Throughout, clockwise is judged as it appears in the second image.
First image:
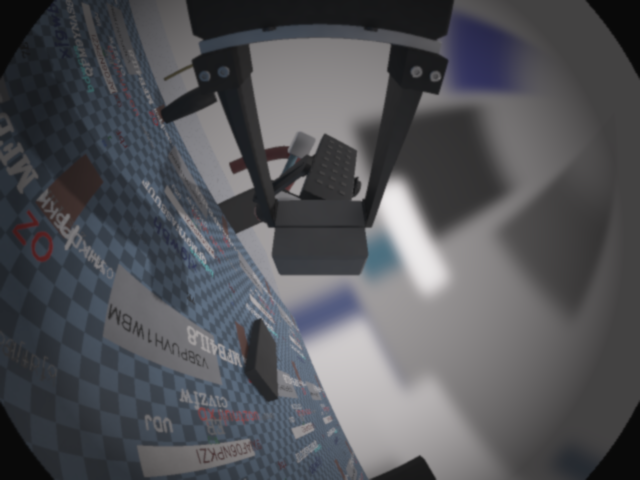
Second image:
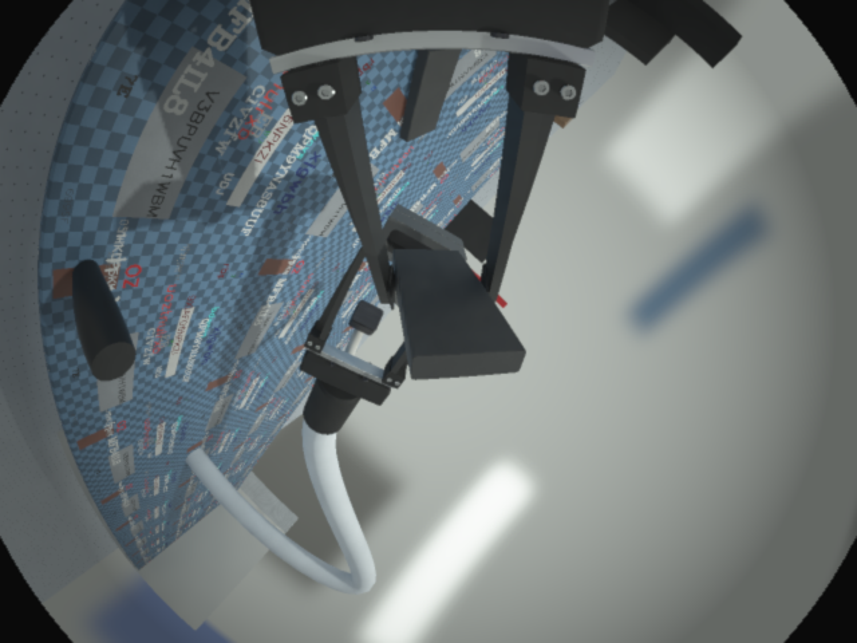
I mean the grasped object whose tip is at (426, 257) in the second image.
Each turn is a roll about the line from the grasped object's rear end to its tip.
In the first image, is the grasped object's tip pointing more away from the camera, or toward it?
toward
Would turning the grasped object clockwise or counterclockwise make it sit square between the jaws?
counterclockwise
